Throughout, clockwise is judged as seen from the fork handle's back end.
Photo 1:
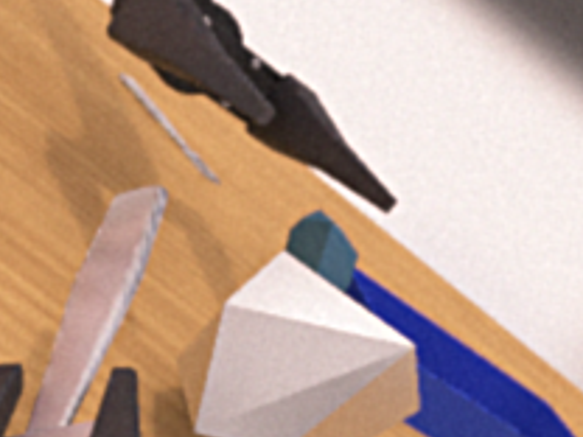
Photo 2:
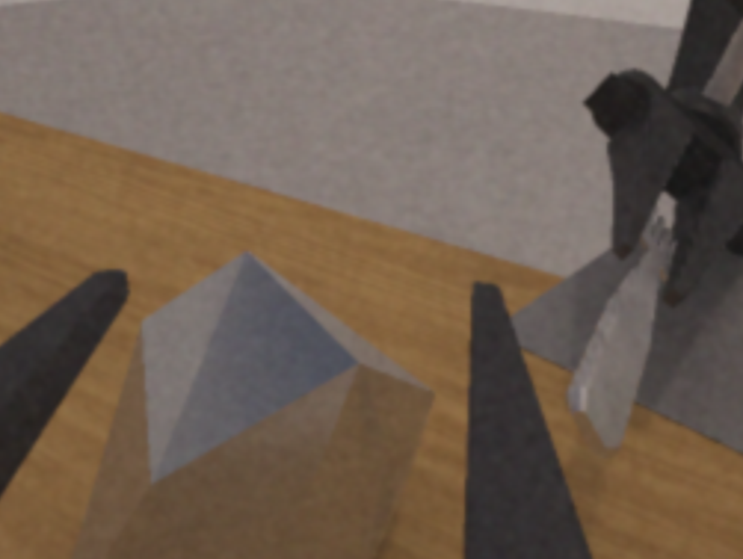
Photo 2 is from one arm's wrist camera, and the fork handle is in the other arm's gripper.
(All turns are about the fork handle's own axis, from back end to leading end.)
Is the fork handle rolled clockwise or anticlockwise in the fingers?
anticlockwise
